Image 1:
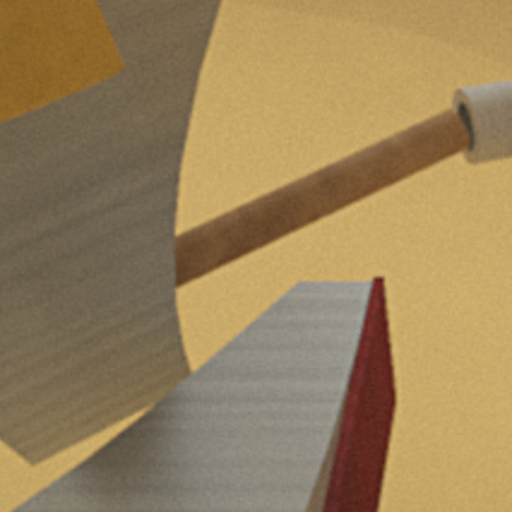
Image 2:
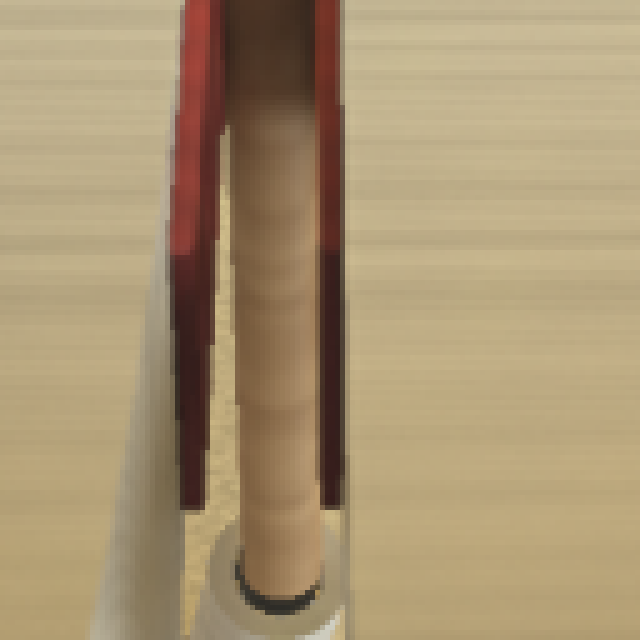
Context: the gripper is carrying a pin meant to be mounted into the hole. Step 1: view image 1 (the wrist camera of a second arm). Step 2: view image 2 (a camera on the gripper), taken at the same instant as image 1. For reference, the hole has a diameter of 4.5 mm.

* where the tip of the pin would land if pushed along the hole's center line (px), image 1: (464, 127)
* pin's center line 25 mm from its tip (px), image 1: (210, 246)
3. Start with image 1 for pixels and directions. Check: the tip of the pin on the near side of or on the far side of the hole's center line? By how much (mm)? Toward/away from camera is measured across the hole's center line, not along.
0 mm
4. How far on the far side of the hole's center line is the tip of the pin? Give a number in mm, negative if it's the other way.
0
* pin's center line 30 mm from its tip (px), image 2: (273, 134)
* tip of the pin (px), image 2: (282, 563)
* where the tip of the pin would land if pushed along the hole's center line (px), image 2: (281, 569)
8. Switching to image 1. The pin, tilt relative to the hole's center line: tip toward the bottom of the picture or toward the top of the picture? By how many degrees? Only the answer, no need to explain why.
up, 14.5 degrees
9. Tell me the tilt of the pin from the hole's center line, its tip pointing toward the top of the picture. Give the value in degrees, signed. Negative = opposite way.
14.5
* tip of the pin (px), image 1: (458, 128)
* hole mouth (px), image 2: (279, 571)
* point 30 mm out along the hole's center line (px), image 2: (374, 257)
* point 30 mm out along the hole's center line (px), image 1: (132, 186)
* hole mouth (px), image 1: (465, 126)
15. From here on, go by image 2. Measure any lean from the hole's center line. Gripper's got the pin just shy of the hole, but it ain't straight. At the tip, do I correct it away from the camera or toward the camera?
Away
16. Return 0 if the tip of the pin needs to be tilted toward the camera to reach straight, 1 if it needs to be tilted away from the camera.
1
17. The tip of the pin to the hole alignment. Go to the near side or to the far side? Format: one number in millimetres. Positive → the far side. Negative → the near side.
0
